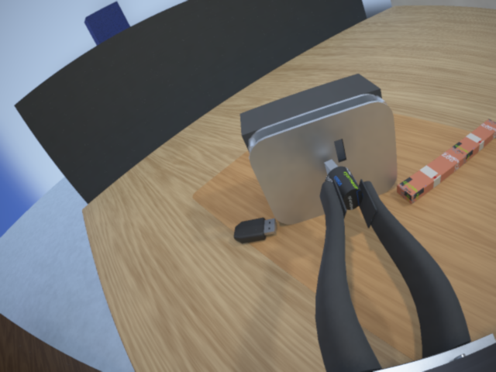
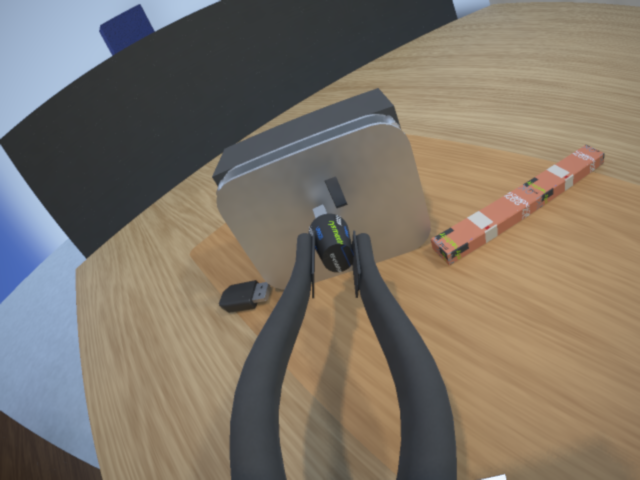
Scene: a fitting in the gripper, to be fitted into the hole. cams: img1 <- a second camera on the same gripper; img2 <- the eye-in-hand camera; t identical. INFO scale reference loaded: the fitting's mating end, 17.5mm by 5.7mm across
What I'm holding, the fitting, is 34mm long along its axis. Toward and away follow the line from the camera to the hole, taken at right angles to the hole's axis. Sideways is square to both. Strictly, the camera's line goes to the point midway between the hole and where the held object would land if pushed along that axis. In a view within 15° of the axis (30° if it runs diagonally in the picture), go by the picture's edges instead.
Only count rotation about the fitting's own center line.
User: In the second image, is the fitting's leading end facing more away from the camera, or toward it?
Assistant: Away
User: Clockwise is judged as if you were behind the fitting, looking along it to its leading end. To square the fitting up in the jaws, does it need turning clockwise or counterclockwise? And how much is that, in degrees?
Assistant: 22° clockwise
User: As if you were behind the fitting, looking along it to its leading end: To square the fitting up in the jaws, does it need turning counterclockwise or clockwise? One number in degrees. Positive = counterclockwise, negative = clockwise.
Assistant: -22
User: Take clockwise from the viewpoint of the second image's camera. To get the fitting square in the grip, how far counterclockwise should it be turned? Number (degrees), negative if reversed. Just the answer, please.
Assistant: -22
